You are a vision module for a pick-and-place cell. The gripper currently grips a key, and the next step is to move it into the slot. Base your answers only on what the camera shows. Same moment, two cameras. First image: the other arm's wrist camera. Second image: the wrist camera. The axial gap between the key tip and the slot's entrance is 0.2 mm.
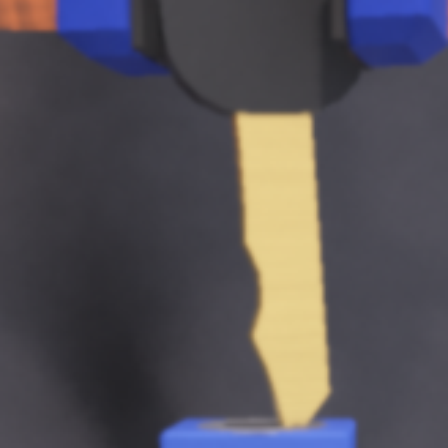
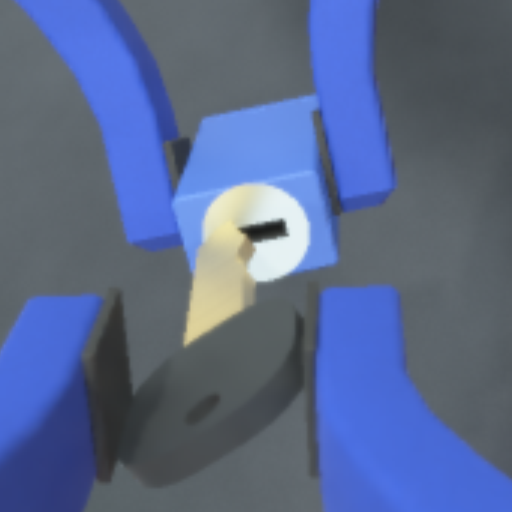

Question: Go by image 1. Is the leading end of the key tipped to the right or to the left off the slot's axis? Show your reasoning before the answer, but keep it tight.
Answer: Leading end at [292, 424]
30 mm back along its center line: [271, 125]
If it were straight, that would be at [288, 125]
The difference has a component of 17.3 px to the left
At about 10.08 px/mm, that's 17.3 / 10.08 = 1.7 mm
Its back end leans asin(1.7 / 30) = 3° that way, so its leading end points to the right
Final answer: right

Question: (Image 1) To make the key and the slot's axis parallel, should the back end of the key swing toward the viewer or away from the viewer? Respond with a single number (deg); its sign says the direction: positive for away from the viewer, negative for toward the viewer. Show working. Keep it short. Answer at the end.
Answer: Leading end at [292, 424]
30 mm back along its center line: [271, 125]
If it were straight, that would be at [288, 125]
The difference has a component of 0.3 px away from the viewer
At about 1.57 px/mm, that's 0.3 / 1.57 = 0.2 mm
Its back end leans asin(0.2 / 30) = 0° that way
Final answer: 0

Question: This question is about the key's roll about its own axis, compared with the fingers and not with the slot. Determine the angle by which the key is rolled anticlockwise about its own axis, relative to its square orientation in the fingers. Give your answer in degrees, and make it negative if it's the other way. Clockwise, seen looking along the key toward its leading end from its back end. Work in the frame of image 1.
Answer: 32

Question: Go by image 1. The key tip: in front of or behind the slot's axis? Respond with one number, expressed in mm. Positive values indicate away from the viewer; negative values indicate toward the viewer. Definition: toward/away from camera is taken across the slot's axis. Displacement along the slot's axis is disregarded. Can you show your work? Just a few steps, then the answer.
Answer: Image 1: leading end at [292, 424], slot at [262, 425]
Image 2: leading end at [228, 230], slot at [256, 233]
Let g be the gap along the axis, d the offset away from image 1's camera, and s the offset to the right in image 1
s ≈ 3.1 mm
In image 1 it looks 0.1 mm out along the axis: 0.99 g + 0.11 d = 0.1
In image 2 it looks 0.2 mm out along the axis: 0.39 g + 0.8 d + 0.45 s = 0.2
Solving: g = 0.3 mm, d = -1.6 mm
Final answer: -1.6

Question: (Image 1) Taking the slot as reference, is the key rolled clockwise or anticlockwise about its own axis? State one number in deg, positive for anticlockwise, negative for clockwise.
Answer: 21

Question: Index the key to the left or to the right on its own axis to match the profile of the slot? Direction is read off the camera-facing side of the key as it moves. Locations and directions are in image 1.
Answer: left
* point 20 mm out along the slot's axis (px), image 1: [259, 230]
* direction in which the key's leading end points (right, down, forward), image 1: [0.06, 0.99, 0.13]
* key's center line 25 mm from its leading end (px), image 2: [221, 315]
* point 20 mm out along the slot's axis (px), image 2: [244, 301]
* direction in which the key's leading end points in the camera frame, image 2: [-0.07, -0.37, 0.93]
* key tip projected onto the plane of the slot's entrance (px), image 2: [228, 229]
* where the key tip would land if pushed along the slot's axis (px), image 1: [292, 426]

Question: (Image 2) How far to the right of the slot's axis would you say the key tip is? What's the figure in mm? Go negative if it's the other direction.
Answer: -3.5

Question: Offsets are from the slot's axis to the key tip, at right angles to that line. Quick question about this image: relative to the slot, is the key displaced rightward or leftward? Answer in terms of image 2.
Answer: It's displaced leftward.
